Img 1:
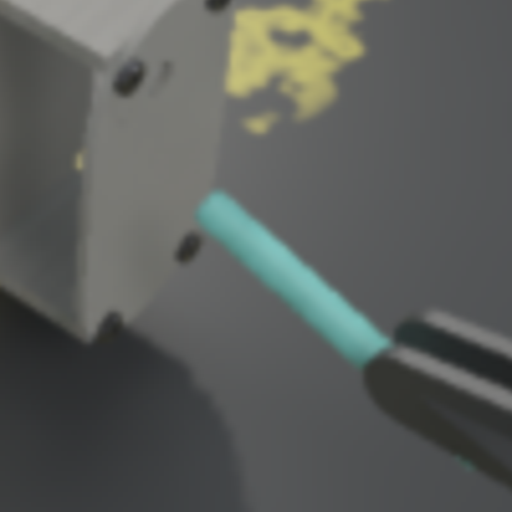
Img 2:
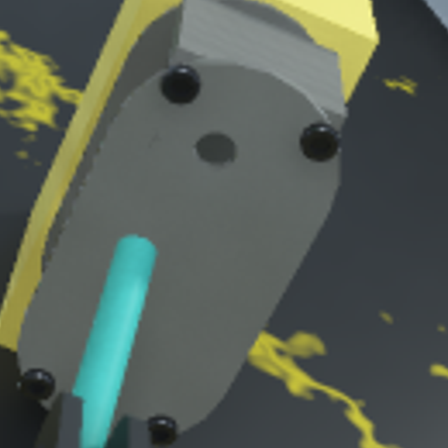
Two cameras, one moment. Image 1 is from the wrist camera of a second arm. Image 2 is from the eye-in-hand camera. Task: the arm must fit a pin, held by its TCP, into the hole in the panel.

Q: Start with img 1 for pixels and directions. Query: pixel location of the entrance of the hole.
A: (159, 79)

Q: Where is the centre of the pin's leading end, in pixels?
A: (205, 202)

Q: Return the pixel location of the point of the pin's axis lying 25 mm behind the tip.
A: (359, 342)

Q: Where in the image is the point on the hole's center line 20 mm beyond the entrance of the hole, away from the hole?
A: (295, 158)

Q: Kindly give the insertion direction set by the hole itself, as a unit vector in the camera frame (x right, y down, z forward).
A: [-0.76, -0.49, 0.42]

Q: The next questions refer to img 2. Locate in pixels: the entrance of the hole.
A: (215, 151)

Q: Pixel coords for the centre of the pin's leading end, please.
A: (137, 247)

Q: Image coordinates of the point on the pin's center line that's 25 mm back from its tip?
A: (87, 420)

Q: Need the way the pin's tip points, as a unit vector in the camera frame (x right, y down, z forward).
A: [0.19, -0.63, 0.75]

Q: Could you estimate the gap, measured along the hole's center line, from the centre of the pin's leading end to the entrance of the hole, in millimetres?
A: 11.7 mm

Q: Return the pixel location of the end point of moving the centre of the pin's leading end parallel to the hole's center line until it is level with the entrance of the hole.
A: (145, 198)

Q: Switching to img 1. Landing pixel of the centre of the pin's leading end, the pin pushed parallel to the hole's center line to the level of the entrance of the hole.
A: (129, 156)

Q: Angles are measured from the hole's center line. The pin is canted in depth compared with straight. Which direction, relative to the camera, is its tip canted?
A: Toward the camera

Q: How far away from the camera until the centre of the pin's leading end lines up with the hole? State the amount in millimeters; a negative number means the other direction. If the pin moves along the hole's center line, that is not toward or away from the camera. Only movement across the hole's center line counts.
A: -4.5

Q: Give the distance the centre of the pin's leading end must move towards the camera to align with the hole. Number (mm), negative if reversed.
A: 4.5

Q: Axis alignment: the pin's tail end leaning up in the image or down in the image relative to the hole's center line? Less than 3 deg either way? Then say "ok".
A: down

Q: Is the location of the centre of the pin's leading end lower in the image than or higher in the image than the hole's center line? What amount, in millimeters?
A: lower, 10.1 mm

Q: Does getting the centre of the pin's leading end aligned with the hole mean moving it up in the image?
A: yes

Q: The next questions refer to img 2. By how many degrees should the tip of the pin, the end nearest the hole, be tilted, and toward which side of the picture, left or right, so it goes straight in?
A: 6° to the left

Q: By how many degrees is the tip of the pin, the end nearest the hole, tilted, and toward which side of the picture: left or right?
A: 6° to the right

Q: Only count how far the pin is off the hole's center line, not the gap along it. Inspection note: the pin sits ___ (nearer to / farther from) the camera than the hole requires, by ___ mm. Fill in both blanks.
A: Farther from, 7.8 mm

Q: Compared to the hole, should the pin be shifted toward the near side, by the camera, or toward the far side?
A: Toward the near side, 7.8 mm.
